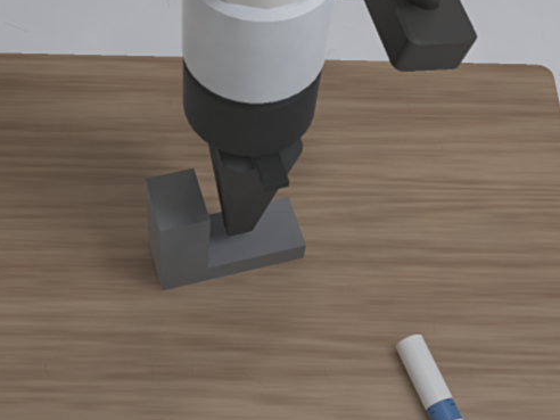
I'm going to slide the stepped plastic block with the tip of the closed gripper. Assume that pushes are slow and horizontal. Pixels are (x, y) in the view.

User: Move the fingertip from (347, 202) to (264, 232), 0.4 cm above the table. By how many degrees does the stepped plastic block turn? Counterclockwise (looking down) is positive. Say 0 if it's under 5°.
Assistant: 0
